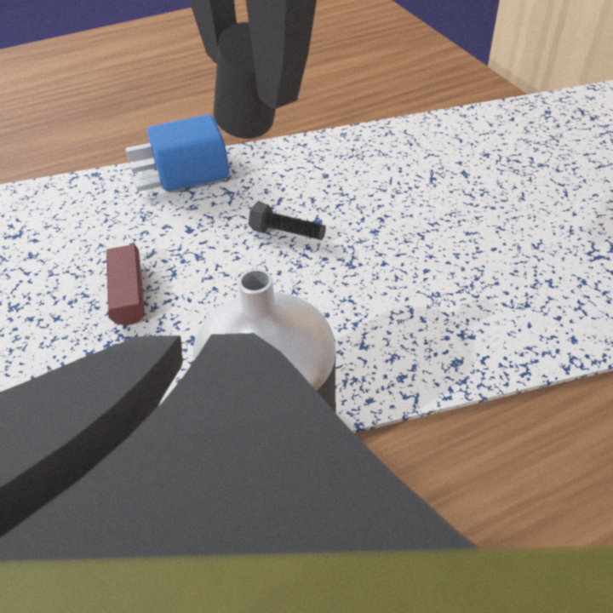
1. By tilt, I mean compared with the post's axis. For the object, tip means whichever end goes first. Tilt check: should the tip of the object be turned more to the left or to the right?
right
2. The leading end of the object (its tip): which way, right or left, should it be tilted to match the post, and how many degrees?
Right, 10°
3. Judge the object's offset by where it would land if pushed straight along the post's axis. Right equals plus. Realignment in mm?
-2.8 mm
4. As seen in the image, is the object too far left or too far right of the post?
Too far right
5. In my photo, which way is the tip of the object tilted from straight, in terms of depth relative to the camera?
Away from the camera
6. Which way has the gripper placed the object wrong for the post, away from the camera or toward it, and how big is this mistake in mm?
Away from the camera, 4.7 mm.
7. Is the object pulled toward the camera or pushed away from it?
pushed
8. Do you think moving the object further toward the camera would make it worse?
No
